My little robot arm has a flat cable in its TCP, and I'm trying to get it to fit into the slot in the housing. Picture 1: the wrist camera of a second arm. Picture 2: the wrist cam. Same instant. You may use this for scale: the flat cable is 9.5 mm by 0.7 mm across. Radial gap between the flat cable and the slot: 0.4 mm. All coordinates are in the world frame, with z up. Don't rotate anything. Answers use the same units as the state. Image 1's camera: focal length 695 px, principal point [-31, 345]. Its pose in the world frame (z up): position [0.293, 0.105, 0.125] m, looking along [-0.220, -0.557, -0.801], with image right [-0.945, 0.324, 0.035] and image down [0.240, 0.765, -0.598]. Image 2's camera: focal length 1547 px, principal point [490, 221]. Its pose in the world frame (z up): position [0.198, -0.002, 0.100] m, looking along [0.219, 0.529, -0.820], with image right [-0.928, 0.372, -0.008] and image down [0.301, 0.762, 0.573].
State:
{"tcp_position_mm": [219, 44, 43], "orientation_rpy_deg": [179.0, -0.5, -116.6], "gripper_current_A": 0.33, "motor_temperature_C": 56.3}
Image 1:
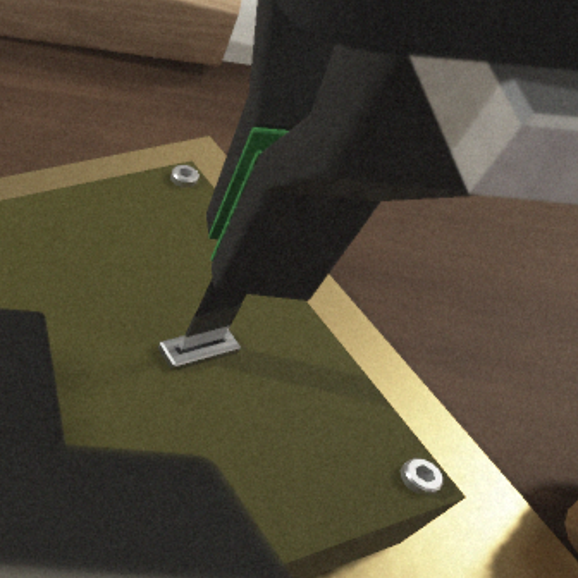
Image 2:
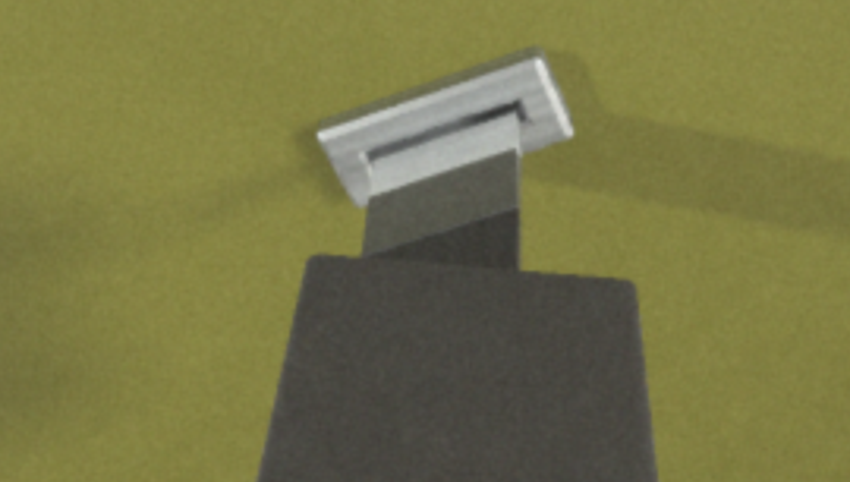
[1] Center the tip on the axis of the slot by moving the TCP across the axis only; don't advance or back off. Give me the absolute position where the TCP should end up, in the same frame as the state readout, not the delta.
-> [219, 44, 43]
